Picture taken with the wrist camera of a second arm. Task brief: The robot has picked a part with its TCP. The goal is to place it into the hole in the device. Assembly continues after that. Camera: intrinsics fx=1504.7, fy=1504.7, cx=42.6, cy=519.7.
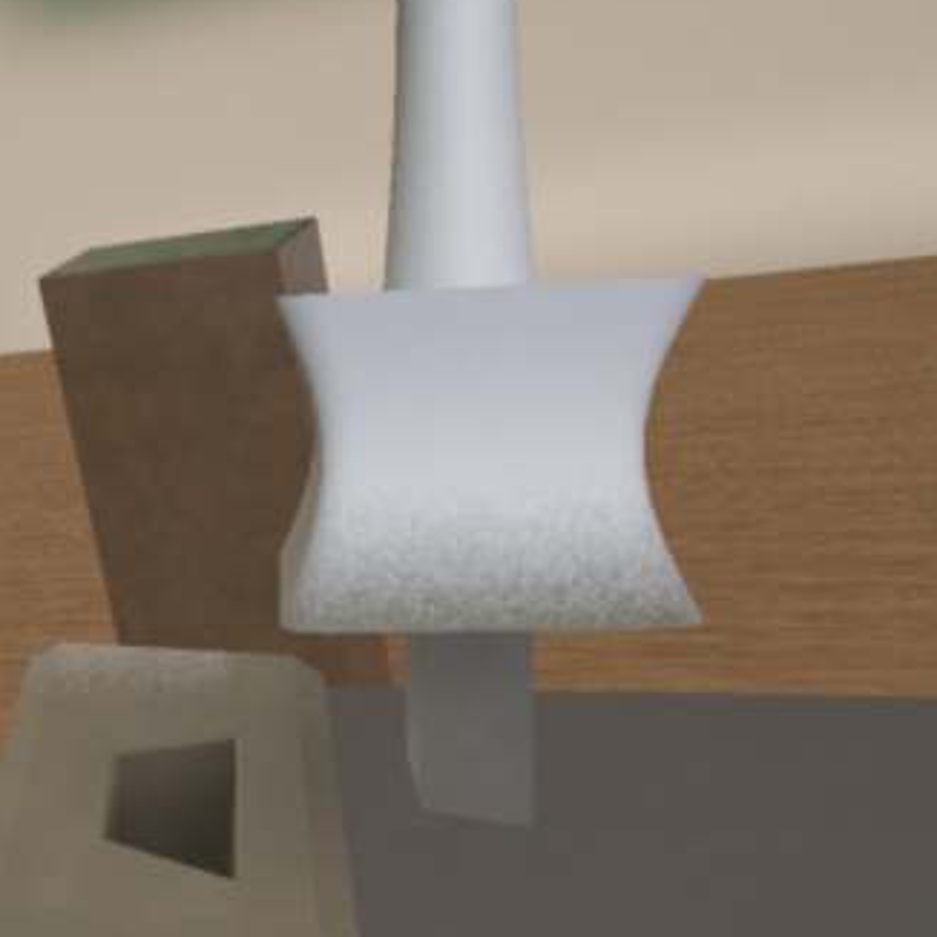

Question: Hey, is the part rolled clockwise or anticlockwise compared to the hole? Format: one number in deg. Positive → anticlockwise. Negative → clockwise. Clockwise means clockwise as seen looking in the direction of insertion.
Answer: -2.0
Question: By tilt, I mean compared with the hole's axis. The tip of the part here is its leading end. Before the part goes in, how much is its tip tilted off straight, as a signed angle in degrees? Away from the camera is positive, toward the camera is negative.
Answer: -10.1°
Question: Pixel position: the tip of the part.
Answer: (463, 785)
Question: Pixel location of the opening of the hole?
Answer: (173, 795)
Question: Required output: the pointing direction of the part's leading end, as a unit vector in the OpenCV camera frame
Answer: [0.05, 0.99, 0.14]
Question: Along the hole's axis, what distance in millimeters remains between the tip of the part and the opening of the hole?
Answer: 1 mm
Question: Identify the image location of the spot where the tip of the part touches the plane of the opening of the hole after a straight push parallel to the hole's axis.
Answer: (461, 803)
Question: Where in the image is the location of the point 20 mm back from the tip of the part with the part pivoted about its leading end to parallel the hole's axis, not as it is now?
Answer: (502, 425)
